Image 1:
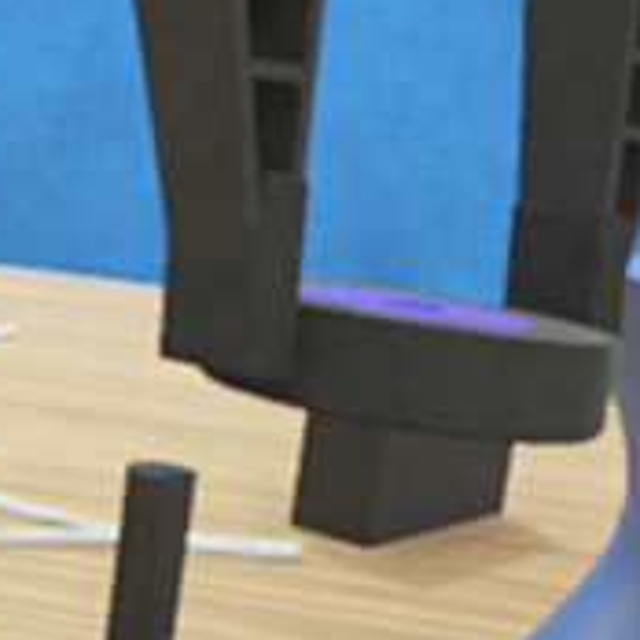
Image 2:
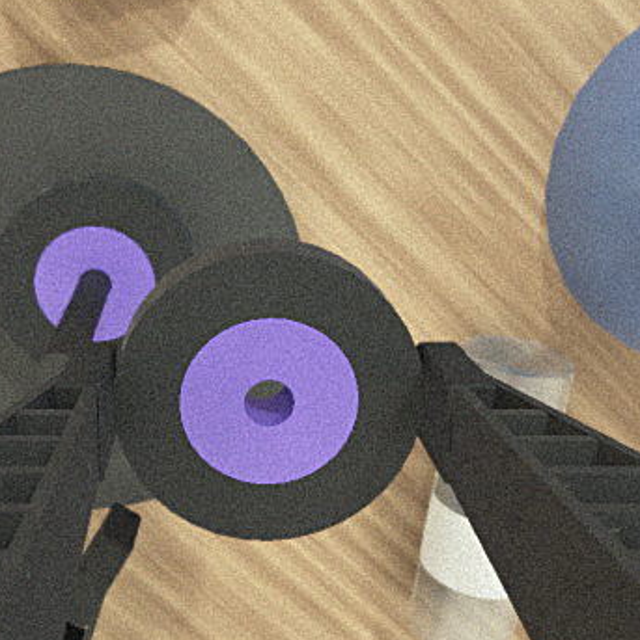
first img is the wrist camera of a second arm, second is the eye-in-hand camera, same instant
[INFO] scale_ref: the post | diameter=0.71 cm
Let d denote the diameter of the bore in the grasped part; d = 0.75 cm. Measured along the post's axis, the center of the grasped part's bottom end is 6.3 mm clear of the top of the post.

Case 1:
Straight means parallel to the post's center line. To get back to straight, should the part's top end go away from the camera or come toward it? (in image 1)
Toward
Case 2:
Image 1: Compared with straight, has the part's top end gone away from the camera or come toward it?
Away
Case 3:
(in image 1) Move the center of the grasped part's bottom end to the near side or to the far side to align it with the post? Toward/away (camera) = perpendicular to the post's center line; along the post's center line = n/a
near side
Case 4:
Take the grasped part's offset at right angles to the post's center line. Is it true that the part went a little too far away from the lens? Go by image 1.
Yes
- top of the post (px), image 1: (162, 469)
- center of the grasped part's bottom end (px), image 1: (400, 400)
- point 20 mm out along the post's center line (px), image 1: (187, 265)
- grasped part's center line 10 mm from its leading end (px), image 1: (413, 310)
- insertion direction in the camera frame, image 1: [-0.10, 0.96, 0.27]
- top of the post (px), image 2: (58, 372)
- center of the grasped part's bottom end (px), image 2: (263, 376)
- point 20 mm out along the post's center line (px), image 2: (36, 425)
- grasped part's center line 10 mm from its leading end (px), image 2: (268, 401)
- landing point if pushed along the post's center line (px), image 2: (261, 362)
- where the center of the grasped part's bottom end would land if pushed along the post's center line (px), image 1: (391, 455)
